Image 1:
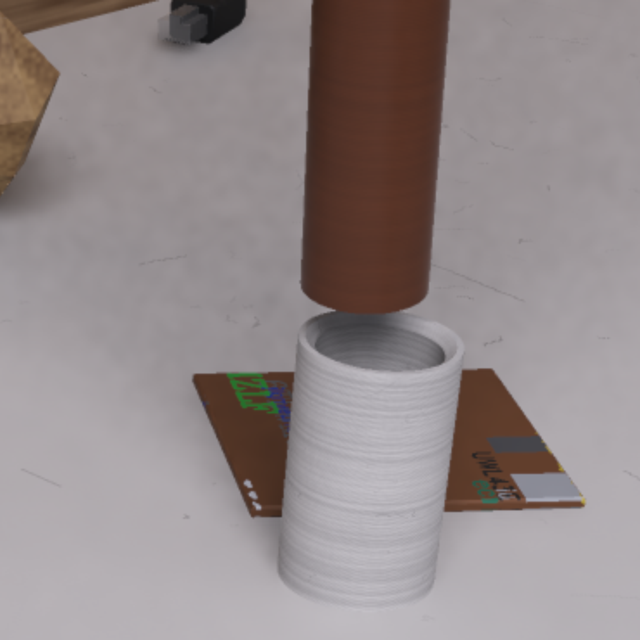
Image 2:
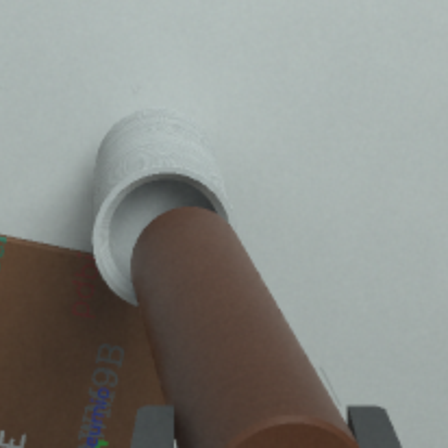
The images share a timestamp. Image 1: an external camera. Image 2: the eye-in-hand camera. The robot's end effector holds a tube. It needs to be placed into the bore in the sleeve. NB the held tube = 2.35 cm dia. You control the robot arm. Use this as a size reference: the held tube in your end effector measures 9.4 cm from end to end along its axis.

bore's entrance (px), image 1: (381, 340)
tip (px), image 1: (364, 285)
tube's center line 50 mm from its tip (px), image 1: (380, 17)
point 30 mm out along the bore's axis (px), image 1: (398, 184)
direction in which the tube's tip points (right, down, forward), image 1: [-0.01, 0.82, 0.57]
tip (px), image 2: (187, 264)
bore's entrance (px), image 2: (165, 239)
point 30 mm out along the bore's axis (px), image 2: (173, 297)
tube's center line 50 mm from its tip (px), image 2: (230, 367)
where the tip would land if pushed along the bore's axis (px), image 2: (183, 245)
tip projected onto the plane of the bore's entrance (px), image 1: (358, 339)
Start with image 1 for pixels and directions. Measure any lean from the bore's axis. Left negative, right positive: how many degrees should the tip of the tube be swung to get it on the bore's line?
-2°
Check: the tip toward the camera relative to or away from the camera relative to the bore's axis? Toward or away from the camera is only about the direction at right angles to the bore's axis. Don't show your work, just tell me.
toward
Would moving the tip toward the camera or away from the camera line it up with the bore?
away
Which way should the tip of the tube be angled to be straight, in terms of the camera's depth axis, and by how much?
Toward the camera, 4°
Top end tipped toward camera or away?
toward
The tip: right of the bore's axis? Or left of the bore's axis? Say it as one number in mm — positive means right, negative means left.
-4
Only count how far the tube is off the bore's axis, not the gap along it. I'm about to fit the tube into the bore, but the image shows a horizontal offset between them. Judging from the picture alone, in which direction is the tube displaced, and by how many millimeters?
Left, 4 mm.
